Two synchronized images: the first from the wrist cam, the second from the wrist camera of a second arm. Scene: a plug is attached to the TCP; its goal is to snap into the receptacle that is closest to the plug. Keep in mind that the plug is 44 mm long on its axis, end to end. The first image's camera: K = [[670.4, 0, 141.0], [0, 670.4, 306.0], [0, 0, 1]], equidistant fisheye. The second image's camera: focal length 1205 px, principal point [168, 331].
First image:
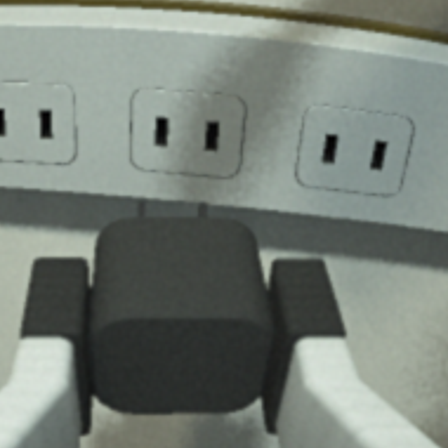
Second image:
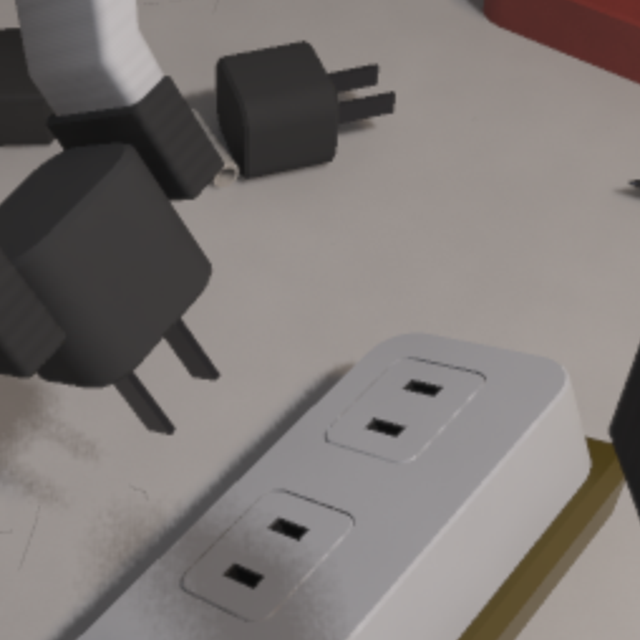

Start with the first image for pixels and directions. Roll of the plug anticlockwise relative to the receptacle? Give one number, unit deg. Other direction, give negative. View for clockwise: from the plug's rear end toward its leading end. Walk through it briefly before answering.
Across its leading end, its midline runs from [138, 212] to [205, 212]
Matched to the receptacle, that would run from [138, 211] to [205, 213]
So it's rolled about 1° anticlockwise
Answer: 1

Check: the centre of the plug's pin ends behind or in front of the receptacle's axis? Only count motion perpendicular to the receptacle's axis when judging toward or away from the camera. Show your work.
The first image: leading end at [171, 212], receptacle at [186, 134]
The second image: leading end at [185, 404], receptacle at [266, 551]
Let g be the gap along the axis, d the offset away from the first image's camera, and s the offset to the right in the first image
s ≈ 0.4 mm
In the first image it looks 16.9 mm out along the axis: 0.38 g + 0.93 d = 16.9
In the second image it looks 27.9 mm out along the axis: 0.76 g + 0.59 d - 0.26 s = 27.9
Solving: g = 33.3 mm, d = 4.6 mm
Answer: behind

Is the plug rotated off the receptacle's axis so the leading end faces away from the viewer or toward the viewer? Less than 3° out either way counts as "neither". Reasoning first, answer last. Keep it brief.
If it were straight, the plug would be seen about 29° from end-on
It's seen about 35° from end-on
Its rear end leans 35 - 29 = 6° away from the viewer, so its leading end points toward the viewer
Answer: toward

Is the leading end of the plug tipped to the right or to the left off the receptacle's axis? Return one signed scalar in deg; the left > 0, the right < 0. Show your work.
Leading end at [171, 212]
30 mm back along its center line: [177, 310]
If it were straight, that would be at [154, 294]
The difference has a component of 26.2 px to the right
At about 5.69 px/mm, that's 26.2 / 5.69 = 4.6 mm
Its rear end leans asin(4.6 / 30) = 9° that way, so its leading end points to the left
Answer: 9
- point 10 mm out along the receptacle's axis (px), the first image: [183, 149]
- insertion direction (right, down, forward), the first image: [0.14, -0.59, 0.80]
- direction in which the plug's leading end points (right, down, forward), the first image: [0.00, -0.68, 0.73]
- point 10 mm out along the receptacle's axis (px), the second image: [248, 511]
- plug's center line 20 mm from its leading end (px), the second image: [122, 317]
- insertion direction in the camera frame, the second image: [0.36, 0.80, 0.48]
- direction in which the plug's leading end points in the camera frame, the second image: [0.52, 0.72, 0.46]
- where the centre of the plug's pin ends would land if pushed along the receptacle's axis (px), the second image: [248, 542]
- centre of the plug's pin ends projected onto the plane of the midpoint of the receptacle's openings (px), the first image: [184, 151]

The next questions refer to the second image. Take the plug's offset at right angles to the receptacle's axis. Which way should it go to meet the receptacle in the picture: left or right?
Right

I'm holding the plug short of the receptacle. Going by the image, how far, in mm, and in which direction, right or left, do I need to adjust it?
2.3 mm, right
